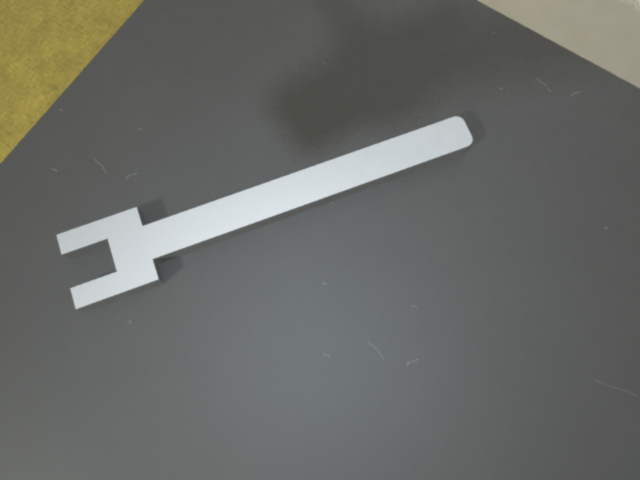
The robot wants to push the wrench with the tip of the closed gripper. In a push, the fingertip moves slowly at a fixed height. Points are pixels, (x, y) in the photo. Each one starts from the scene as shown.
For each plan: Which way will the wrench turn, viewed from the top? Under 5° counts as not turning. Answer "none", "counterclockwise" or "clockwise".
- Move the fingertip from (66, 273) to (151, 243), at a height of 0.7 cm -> none
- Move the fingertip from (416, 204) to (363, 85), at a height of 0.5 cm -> counterclockwise
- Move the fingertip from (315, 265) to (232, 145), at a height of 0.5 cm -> counterclockwise
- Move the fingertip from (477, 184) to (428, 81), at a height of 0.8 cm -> counterclockwise
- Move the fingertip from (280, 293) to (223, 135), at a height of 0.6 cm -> clockwise
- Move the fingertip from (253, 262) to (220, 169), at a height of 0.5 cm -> clockwise
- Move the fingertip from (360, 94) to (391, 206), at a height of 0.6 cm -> clockwise
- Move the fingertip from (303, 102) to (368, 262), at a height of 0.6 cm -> clockwise
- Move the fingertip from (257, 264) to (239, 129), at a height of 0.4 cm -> clockwise
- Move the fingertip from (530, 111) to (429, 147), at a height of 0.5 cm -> none
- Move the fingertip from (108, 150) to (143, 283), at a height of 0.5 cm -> counterclockwise
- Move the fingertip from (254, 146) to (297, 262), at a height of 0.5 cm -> clockwise
